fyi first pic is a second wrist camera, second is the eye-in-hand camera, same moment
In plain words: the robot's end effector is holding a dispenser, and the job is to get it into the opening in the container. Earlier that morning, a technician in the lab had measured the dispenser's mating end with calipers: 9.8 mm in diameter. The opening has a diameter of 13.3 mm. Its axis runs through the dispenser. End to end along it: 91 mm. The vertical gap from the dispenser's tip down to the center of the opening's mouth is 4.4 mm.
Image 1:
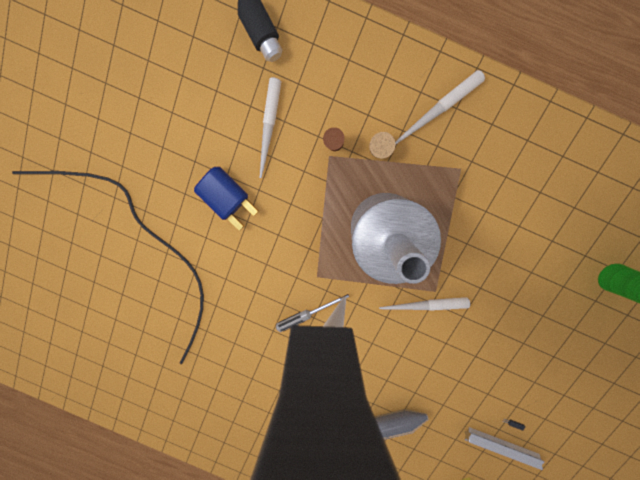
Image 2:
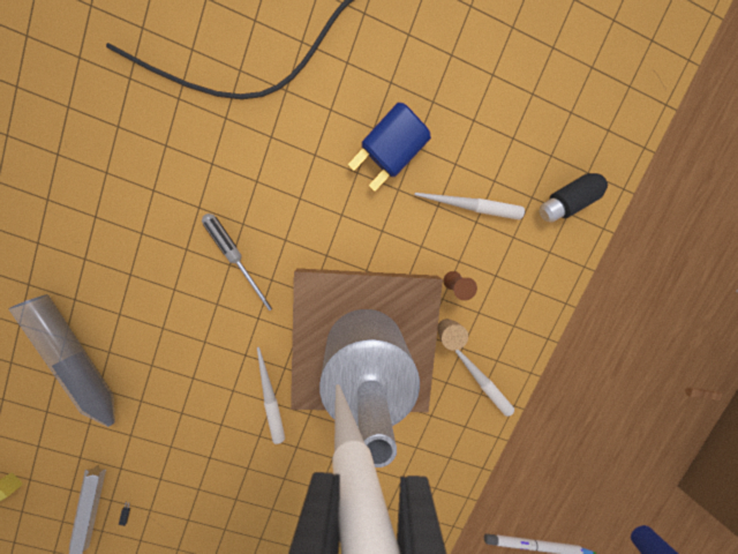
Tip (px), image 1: (344, 298)
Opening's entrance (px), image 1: (413, 268)
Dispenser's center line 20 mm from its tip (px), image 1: (339, 311)
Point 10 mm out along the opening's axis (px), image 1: (418, 275)
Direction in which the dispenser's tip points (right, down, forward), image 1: [0.20, -0.11, 0.97]
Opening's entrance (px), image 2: (378, 451)
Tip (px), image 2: (337, 386)
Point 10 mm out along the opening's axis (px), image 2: (380, 467)
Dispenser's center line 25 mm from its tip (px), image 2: (343, 414)
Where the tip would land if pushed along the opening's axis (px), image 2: (338, 381)
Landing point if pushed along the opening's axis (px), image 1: (344, 295)
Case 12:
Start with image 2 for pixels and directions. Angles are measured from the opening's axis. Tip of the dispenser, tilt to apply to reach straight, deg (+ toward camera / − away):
6.3°
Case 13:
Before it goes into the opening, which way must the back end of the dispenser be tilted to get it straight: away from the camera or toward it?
The back end must be tilted 6.3° away from the camera.
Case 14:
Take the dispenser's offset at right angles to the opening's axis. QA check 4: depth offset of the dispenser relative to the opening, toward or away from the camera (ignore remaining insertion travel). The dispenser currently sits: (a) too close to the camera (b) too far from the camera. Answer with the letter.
a
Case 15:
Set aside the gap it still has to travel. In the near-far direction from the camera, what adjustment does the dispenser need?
Move it farther from the camera.
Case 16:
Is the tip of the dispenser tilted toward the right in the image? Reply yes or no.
no
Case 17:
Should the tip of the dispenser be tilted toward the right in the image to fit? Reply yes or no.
yes
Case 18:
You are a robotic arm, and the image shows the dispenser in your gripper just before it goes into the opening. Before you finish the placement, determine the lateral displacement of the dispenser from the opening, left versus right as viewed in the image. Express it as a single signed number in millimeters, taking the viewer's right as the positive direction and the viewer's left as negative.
-17 mm
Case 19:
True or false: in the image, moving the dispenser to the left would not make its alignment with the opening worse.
False
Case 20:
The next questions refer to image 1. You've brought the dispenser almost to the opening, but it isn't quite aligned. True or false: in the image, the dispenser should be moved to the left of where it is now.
False
